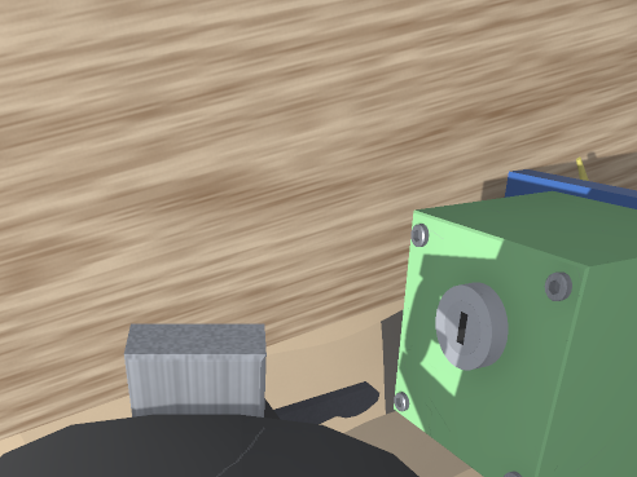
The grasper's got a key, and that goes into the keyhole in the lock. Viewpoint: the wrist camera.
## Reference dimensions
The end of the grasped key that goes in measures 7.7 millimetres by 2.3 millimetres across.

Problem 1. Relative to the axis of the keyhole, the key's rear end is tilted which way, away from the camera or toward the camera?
toward

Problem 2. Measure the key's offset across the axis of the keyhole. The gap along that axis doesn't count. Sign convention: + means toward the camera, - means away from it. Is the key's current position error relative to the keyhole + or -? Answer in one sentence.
The error is +.

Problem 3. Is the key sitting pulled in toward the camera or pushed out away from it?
Pulled in toward the camera, 3.3 mm.

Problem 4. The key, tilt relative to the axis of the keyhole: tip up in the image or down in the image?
up

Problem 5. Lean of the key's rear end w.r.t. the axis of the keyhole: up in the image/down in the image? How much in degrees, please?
4° down

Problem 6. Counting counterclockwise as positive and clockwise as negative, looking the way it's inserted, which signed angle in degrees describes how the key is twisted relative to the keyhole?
-10°

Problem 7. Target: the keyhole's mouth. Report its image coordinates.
(462, 328)

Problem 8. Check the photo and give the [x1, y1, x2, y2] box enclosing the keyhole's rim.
[456, 311, 468, 345]

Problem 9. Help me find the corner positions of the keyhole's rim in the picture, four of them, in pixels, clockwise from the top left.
(461, 311), (468, 314), (463, 345), (456, 341)

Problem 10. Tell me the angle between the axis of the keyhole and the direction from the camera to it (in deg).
52

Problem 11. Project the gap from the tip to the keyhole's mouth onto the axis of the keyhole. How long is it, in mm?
29.7 mm

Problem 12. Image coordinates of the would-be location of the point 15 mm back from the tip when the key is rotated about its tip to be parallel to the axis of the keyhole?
(318, 407)

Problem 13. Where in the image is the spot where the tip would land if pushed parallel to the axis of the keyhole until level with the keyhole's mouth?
(479, 370)

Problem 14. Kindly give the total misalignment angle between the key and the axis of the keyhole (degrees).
9
